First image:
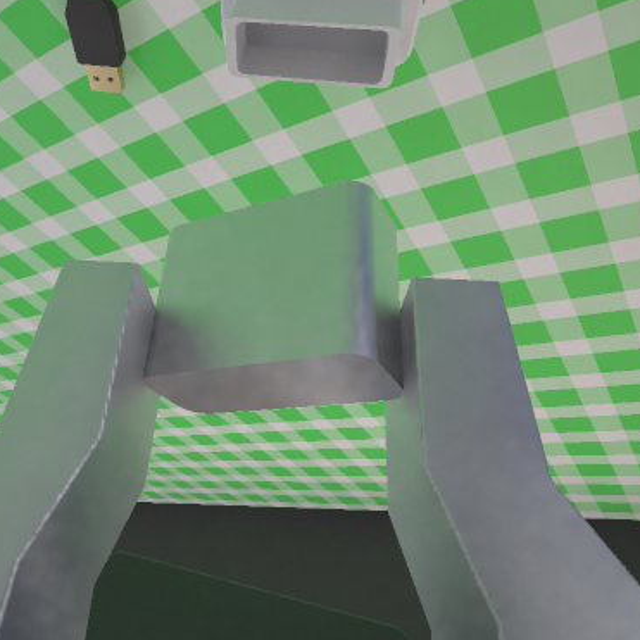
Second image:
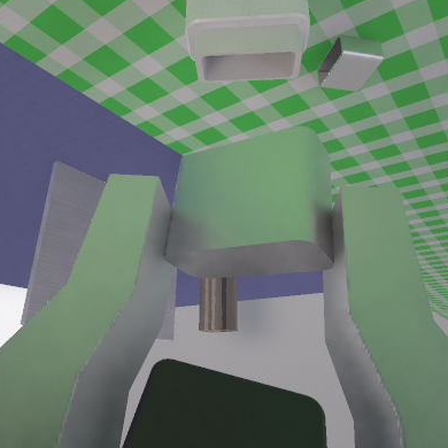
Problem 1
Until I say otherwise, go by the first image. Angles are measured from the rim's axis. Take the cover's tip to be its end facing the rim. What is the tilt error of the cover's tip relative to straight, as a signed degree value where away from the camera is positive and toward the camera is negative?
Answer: -5°

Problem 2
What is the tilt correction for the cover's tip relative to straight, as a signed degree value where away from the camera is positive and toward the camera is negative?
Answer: +5°

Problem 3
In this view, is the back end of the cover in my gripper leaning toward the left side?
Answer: No

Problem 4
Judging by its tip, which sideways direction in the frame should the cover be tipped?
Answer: Right

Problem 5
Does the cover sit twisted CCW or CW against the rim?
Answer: It sits twisted 27° CCW.

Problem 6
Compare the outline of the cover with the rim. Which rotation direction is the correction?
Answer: Clockwise

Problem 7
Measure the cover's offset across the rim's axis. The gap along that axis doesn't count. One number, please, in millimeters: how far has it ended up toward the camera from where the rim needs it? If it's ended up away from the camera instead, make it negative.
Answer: -7.2 mm

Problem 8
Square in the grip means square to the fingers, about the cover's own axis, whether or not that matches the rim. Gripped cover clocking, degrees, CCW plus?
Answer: +26°
